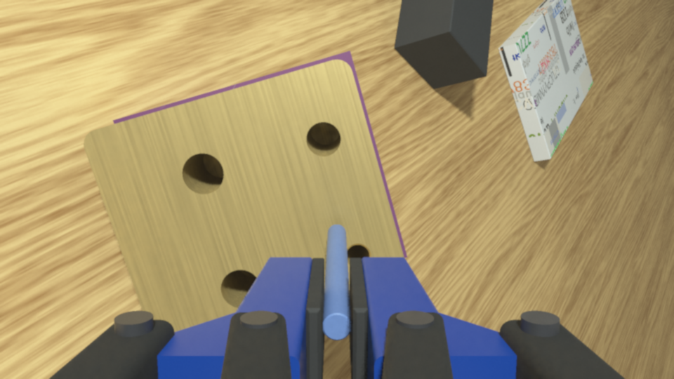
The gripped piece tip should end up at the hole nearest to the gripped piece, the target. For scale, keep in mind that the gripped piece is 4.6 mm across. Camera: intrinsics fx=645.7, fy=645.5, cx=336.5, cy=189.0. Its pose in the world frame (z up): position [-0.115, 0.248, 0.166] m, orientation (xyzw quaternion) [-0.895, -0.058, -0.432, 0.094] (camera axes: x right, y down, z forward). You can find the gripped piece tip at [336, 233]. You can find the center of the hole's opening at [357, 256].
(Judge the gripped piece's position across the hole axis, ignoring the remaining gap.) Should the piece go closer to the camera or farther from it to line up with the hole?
Farther
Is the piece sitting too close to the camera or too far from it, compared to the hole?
Too close
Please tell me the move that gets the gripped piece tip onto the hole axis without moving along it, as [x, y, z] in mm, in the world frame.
[5.7, -6.5, 2.6]
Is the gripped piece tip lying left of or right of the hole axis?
Left
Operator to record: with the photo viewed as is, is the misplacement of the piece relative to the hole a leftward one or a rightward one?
Leftward
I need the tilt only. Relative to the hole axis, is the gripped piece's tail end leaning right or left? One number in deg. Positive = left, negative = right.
0
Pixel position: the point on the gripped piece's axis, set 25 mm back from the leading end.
[336, 262]
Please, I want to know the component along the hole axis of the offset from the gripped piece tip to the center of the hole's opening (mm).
4
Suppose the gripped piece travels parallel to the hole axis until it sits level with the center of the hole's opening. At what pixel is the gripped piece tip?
[336, 229]
